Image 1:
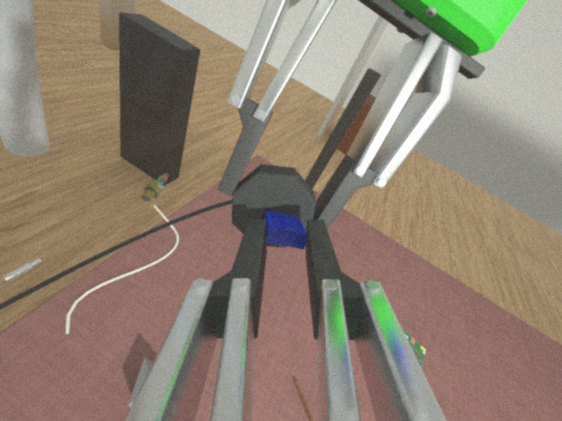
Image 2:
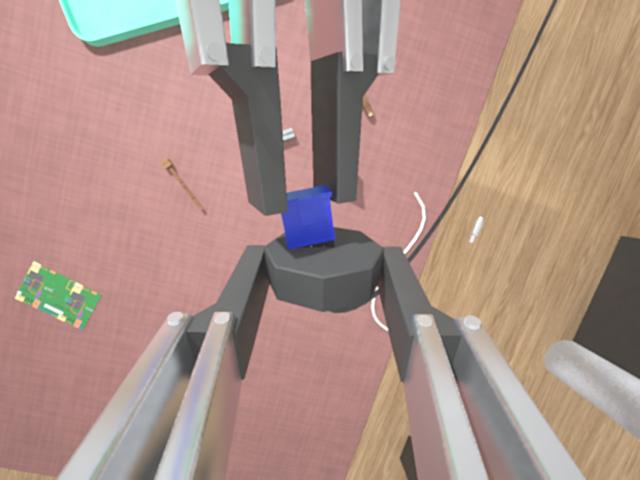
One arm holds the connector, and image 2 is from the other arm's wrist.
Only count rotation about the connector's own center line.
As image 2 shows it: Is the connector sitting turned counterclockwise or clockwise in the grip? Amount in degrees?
17° clockwise
